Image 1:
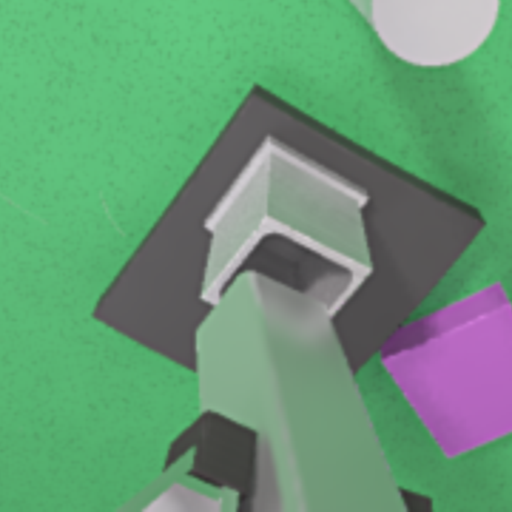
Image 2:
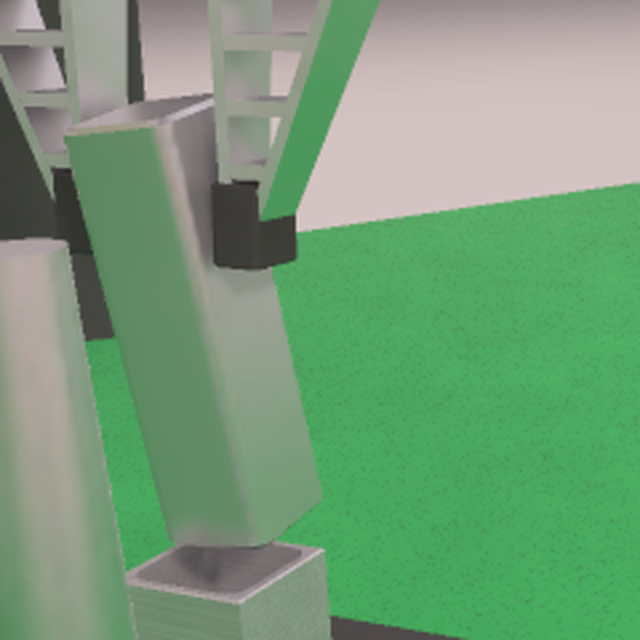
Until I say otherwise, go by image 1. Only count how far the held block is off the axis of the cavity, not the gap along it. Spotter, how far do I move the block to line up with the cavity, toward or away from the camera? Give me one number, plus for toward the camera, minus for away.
+7 mm

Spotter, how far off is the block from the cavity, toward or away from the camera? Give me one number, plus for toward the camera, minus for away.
-7 mm

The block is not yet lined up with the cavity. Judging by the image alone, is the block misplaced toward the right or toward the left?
Toward the left

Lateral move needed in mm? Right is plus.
5 mm

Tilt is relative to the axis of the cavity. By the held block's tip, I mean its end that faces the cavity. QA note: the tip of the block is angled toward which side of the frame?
Left

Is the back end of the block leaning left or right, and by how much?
Right, 8°

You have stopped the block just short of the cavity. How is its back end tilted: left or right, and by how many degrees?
Right, 8°

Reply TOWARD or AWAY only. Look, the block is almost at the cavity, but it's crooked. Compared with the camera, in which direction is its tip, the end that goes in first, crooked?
AWAY
